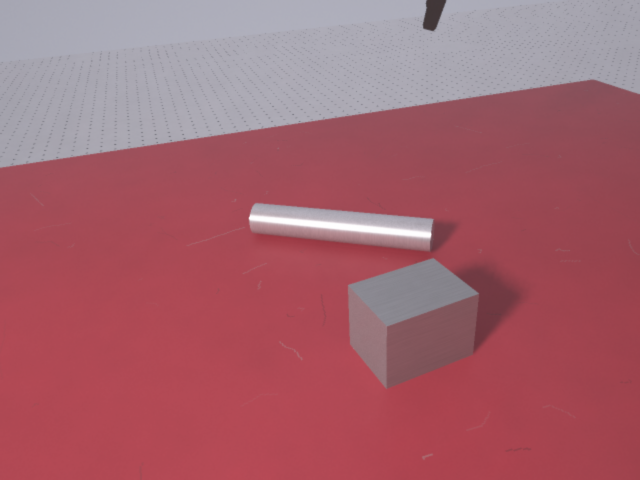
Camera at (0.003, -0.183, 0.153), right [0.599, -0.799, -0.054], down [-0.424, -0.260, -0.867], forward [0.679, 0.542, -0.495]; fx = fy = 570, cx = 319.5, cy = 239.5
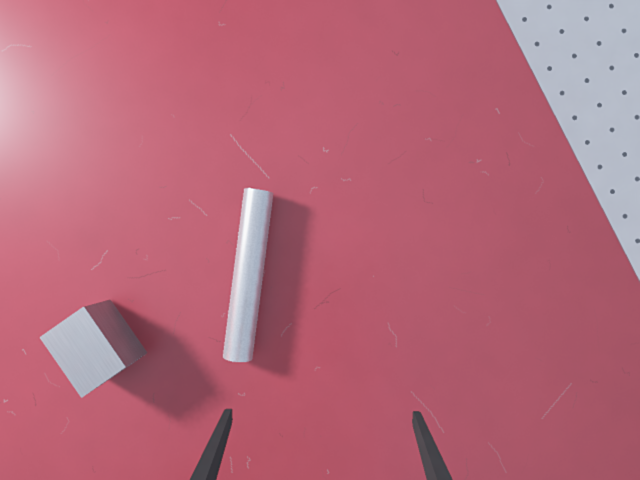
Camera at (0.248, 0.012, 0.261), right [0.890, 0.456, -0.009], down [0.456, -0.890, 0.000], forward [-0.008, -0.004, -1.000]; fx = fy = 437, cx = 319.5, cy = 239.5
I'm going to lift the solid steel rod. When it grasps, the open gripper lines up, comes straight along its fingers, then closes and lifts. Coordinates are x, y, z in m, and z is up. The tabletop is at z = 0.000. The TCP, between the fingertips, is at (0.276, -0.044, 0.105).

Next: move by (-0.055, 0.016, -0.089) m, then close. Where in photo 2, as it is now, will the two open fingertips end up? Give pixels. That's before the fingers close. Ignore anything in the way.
(190, 280) and (305, 281)

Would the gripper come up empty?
Yes

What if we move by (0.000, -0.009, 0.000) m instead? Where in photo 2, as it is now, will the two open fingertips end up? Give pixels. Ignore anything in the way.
(221, 435) and (401, 438)

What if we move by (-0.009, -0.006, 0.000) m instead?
(201, 418) and (381, 420)

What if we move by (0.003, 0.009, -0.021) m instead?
(261, 376) and (419, 378)
